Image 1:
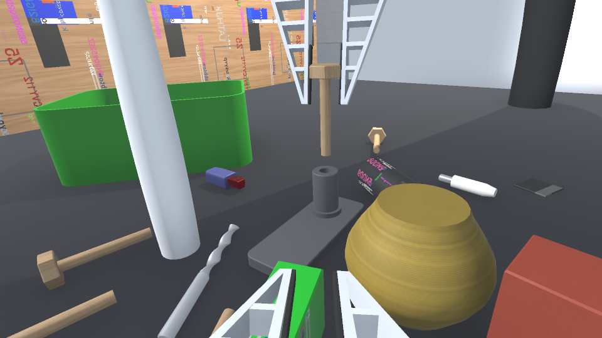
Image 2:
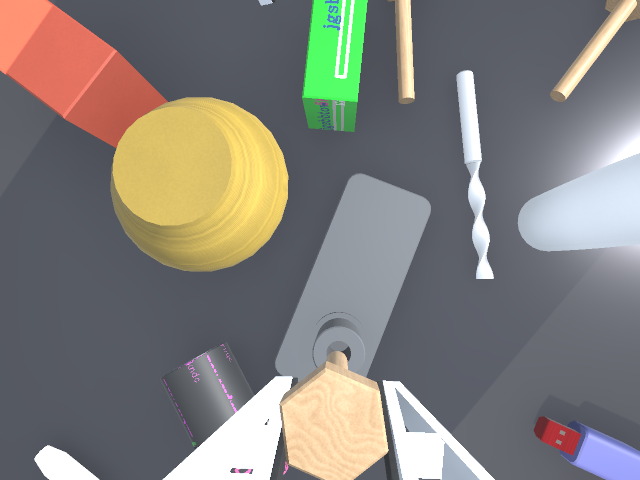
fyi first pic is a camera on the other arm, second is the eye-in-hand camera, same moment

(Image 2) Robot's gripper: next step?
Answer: It's lined up and straight, so push it straight in.

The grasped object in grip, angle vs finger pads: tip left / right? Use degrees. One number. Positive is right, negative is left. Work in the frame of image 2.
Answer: 0
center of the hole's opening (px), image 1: [325, 170]
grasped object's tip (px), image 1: [325, 154]
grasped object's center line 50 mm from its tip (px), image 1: [324, 69]
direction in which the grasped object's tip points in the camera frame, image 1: [0.04, 0.92, 0.39]
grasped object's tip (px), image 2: [336, 361]
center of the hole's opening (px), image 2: [338, 353]
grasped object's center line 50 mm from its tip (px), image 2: [333, 422]
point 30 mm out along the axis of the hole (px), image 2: [338, 376]
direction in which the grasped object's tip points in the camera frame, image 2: [0.05, 0.08, 1.00]
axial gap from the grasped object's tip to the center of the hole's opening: 10.6 mm
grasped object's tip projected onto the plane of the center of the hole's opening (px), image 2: [337, 354]
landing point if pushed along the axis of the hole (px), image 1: [326, 170]
